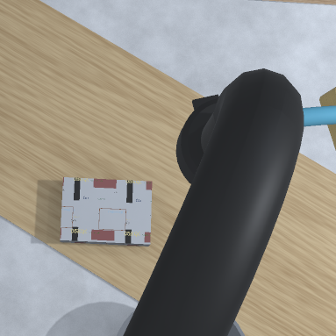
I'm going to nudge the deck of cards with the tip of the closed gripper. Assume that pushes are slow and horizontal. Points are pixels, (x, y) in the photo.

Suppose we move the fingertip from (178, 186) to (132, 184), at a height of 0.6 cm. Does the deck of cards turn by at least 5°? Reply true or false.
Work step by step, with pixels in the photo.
In the photo, it goes mostly left.
The center of mass is at (106, 211).
The push's line passes above the center of mass.
Pushing left, above the center of mass, turns it counterclockwise.
Answer: true
